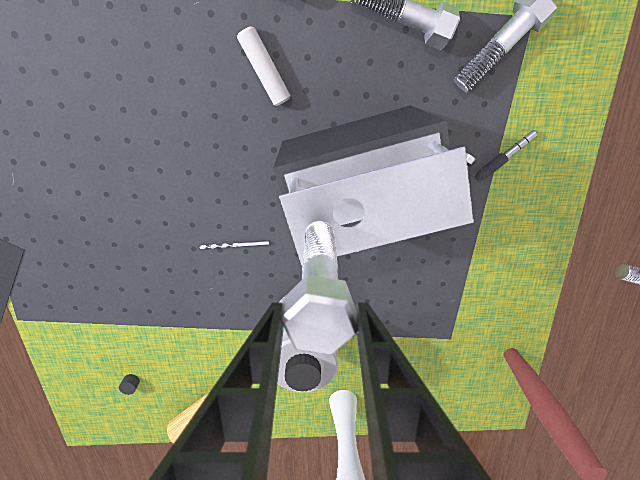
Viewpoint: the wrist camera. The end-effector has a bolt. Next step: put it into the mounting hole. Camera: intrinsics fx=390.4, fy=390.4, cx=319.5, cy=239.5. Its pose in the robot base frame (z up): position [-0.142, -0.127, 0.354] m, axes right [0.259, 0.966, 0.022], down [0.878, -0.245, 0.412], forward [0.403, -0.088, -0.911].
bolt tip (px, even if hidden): (320, 234)
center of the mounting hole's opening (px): (348, 213)
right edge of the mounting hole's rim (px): (364, 211)
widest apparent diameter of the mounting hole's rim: 32 px
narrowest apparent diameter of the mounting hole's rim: 30 px
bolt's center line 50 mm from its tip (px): (320, 287)
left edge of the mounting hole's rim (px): (332, 215)
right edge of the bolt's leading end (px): (333, 232)
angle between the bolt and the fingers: 0°
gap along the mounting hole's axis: 6.6 mm
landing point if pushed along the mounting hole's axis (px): (319, 229)
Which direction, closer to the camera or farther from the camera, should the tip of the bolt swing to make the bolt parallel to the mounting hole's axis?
farther
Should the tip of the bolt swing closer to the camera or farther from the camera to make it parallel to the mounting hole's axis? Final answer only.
farther
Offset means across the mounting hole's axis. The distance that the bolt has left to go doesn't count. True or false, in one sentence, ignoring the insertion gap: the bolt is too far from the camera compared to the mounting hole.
True, it is too far from the camera.
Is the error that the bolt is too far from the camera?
Yes
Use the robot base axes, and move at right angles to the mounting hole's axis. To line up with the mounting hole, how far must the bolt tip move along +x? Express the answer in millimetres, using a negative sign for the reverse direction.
-4.6
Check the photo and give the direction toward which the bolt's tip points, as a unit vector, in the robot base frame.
[-0.04, 0.03, -1.00]
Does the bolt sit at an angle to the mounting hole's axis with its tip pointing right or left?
right
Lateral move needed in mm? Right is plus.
16.7 mm
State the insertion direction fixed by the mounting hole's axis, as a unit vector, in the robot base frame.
[0.00, 0.00, -1.00]
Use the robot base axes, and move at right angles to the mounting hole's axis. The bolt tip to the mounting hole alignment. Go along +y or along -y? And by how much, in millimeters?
+y, 17.3 mm
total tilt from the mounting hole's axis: 3°
